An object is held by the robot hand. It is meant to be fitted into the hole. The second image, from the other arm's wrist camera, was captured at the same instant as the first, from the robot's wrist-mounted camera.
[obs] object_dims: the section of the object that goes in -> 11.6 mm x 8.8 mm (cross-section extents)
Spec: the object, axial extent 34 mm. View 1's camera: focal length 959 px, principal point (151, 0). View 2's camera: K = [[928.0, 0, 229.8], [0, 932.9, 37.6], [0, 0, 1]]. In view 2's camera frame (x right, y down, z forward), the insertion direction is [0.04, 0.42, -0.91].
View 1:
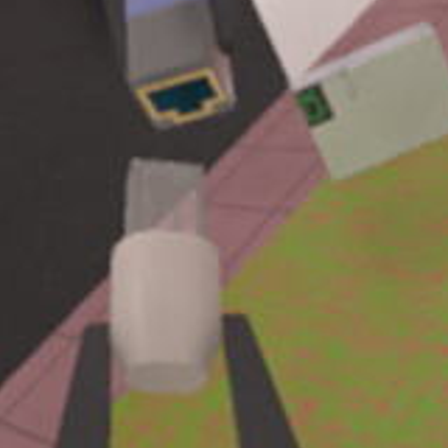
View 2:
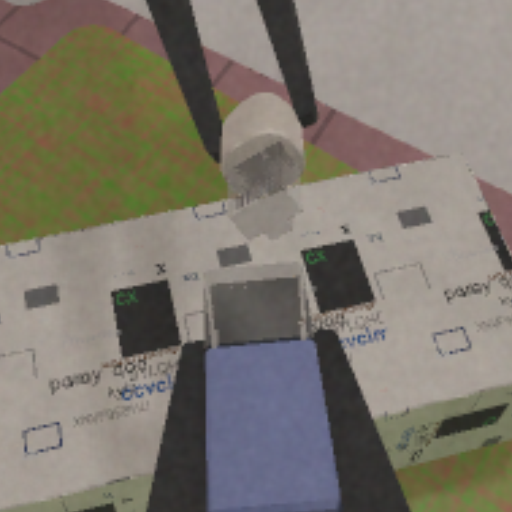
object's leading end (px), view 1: (164, 173)
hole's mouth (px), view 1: (182, 94)
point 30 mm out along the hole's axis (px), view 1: (193, 239)
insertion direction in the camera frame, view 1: [-0.04, -0.68, 0.73]
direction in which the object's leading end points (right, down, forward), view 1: [0.01, -0.69, 0.72]
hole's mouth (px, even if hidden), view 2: (256, 303)
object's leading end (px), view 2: (265, 214)
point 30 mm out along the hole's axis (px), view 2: (246, 193)
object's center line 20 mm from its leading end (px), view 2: (262, 152)
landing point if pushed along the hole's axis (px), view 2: (273, 285)
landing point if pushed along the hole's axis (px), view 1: (160, 88)
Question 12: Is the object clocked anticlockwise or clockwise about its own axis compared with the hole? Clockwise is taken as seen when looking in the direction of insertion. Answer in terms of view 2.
clockwise
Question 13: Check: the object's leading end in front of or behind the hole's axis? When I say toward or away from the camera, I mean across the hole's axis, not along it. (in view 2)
in front
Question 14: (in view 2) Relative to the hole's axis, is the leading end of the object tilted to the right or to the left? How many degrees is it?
3 degrees left
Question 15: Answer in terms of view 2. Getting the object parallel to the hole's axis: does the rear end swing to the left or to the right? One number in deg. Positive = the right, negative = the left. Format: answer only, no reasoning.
-3
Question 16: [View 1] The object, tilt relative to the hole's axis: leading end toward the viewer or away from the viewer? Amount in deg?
1 degree toward
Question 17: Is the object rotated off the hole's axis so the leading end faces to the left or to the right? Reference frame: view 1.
right
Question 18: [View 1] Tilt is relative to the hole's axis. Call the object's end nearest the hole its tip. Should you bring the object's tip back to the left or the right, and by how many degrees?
The left, 2°
